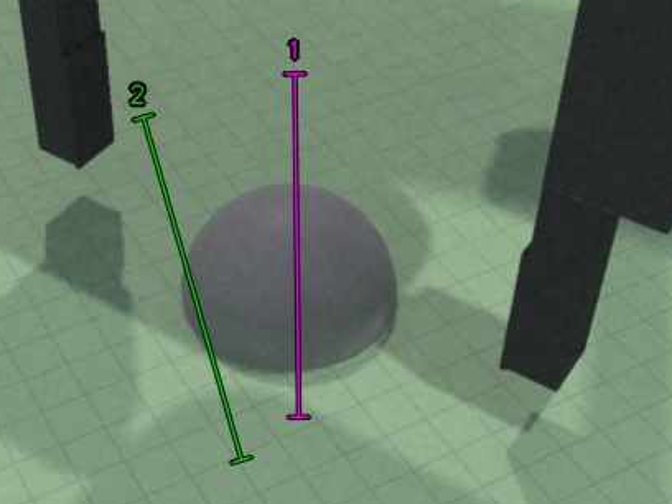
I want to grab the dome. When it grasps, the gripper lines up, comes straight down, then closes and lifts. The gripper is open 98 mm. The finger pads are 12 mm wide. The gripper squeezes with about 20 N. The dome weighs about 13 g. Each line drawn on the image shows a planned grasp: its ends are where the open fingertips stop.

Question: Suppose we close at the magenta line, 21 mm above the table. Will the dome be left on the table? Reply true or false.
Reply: true
